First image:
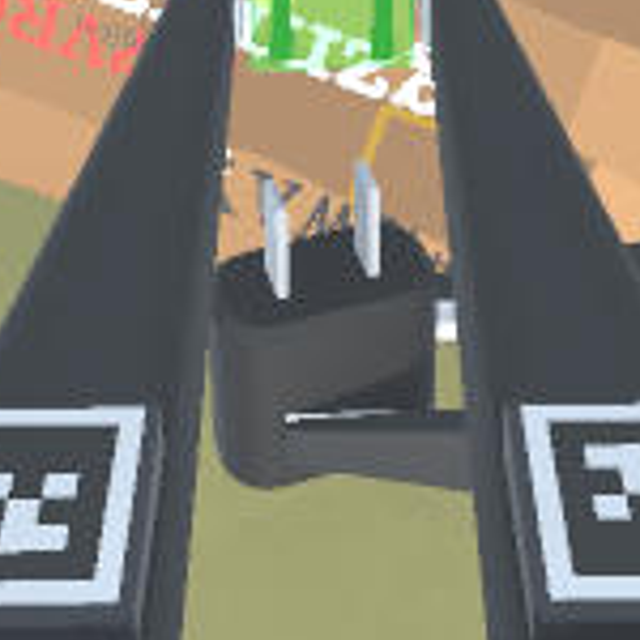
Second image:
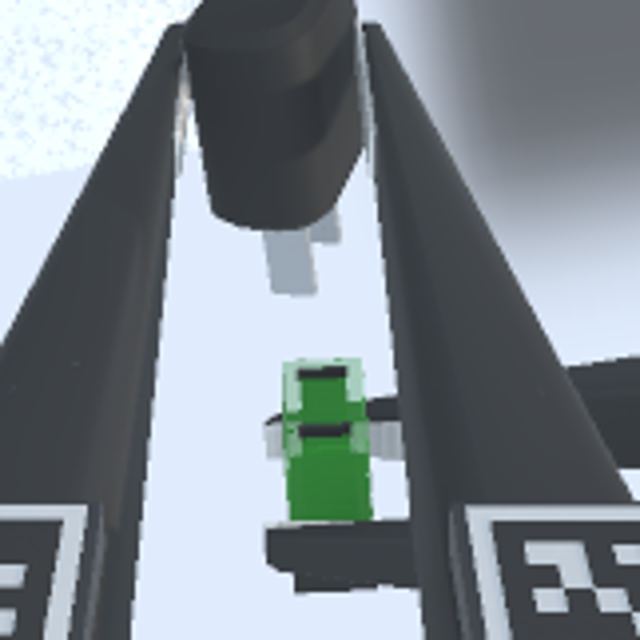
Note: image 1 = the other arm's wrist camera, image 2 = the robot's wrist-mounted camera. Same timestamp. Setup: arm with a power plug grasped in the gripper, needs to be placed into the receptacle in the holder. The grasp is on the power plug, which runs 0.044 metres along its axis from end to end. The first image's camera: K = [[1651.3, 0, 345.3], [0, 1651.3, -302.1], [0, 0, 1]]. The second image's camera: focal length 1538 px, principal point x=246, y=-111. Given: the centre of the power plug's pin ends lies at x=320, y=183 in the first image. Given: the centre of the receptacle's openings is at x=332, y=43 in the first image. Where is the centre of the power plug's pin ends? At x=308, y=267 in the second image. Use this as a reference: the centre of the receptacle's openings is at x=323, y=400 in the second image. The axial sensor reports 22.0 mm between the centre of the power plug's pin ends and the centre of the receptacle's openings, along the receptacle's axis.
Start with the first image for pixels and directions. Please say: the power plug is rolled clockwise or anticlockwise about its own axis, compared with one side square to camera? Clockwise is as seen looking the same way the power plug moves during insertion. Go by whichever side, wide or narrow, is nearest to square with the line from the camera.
Clockwise
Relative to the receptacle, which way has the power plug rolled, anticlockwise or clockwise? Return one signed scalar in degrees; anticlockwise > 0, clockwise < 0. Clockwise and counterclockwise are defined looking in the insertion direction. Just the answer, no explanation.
-18
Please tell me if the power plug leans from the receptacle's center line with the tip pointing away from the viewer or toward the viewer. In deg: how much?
Toward, 4 deg
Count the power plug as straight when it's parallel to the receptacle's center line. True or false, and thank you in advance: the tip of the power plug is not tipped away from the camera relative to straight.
True
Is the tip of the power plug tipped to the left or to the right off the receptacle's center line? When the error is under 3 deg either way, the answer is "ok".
ok
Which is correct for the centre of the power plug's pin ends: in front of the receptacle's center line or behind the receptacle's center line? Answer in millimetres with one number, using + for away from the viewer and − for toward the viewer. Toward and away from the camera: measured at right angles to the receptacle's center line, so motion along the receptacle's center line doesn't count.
+1
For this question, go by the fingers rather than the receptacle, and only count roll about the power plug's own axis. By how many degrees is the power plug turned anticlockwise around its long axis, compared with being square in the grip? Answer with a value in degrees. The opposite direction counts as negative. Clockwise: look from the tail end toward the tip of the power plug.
-18
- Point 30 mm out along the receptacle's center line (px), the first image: x=332, y=238
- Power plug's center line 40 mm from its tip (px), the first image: x=323, y=406
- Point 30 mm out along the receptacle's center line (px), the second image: x=311, y=224
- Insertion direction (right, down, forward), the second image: [0.07, 0.94, 0.34]
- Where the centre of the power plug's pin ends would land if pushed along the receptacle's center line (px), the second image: x=316, y=394
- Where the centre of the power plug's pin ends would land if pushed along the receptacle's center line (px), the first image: x=319, y=39
